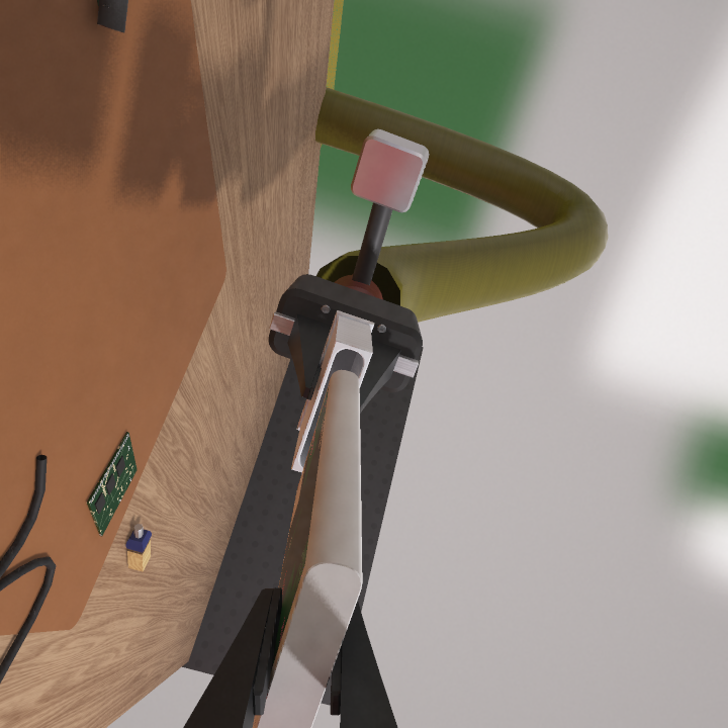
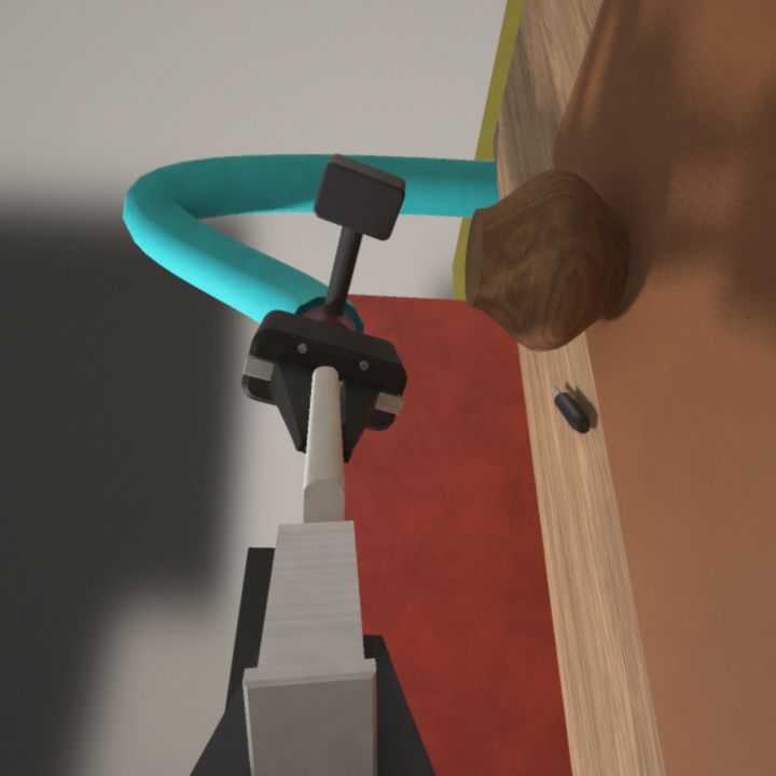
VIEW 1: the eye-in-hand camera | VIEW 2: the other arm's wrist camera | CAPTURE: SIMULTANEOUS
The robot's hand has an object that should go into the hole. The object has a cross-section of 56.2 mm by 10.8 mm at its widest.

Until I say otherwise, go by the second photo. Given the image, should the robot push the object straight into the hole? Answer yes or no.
No. Roll the object 3° clockwise, as seen from its tail end. Then slide it straight in.

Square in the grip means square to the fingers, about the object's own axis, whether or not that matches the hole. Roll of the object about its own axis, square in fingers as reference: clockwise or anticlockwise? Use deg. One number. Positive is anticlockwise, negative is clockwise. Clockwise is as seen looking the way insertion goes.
-15

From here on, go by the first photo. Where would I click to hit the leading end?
(327, 438)

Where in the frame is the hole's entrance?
(330, 412)

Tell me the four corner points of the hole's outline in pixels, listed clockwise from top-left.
(338, 346), (366, 355), (323, 474), (296, 467)

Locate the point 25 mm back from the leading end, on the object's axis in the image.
(323, 471)

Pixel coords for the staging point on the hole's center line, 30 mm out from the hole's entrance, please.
(327, 445)

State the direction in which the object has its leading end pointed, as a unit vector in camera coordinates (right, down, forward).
[-0.03, -0.31, 0.95]

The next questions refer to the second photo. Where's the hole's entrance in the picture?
(321, 639)

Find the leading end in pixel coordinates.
(322, 575)

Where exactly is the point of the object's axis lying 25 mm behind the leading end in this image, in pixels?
(323, 526)

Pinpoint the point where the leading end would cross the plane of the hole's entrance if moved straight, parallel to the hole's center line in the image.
(322, 639)

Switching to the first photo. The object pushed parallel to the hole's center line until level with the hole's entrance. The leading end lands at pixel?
(330, 412)
